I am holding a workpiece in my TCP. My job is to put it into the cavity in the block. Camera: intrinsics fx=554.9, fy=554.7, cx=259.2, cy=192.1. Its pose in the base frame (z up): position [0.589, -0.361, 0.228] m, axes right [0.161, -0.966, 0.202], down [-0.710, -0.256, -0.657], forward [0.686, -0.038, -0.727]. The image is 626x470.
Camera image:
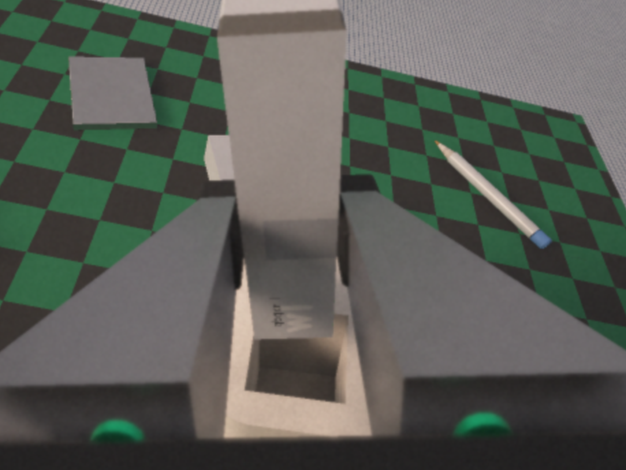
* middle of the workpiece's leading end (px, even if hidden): (292, 307)
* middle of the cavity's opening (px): (299, 350)
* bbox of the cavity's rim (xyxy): [244, 304, 348, 404]
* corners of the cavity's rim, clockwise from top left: (258, 304), (348, 315), (345, 404), (244, 390)
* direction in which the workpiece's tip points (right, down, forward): [0.06, 0.74, 0.67]
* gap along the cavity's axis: 12.8 mm
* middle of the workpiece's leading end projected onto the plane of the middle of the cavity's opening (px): (290, 333)
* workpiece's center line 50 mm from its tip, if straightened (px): (302, 161)

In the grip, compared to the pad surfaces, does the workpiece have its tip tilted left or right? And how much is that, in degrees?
0.0 deg

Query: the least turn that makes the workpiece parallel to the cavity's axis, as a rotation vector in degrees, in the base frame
[4, -4, 1]

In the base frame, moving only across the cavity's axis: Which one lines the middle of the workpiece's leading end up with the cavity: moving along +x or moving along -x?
-x

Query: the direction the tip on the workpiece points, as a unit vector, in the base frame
[-0.06, -0.28, -0.96]

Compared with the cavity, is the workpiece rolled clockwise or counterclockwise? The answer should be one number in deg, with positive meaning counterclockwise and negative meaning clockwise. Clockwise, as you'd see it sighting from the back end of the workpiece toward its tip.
+7.6

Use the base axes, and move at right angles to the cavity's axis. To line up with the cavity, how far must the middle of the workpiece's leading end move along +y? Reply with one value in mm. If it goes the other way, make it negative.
-2.8

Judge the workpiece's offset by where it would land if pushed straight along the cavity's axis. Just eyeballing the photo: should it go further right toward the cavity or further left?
It should go further right.

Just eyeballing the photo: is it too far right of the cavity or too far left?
It's too far left.

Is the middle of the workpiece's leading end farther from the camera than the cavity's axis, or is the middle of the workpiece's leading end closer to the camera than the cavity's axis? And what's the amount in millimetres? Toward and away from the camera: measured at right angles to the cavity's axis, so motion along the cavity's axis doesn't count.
farther, 4.9 mm

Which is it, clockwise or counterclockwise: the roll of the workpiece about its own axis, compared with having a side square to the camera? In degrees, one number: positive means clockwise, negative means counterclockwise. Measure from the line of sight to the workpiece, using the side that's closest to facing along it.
0.0

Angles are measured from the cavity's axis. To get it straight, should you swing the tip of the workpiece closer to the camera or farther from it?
farther

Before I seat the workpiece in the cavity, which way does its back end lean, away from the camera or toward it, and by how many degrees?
Away from the camera, by 3.8 degrees.
